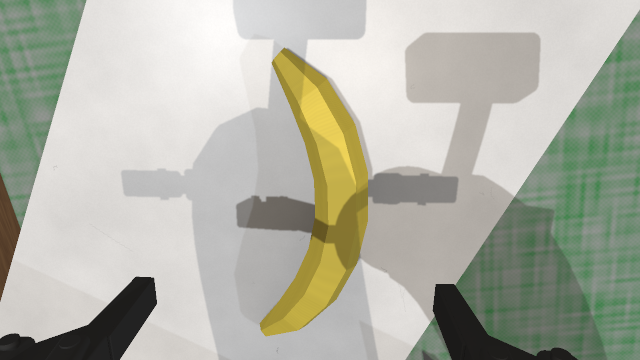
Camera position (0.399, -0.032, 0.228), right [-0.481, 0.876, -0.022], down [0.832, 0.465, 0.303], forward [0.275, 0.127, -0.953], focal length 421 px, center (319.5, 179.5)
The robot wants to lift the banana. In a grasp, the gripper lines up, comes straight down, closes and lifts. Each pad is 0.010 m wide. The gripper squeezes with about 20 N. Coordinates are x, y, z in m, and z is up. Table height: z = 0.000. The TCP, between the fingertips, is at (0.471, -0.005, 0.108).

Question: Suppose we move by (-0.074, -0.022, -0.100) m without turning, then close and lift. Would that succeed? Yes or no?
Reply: No
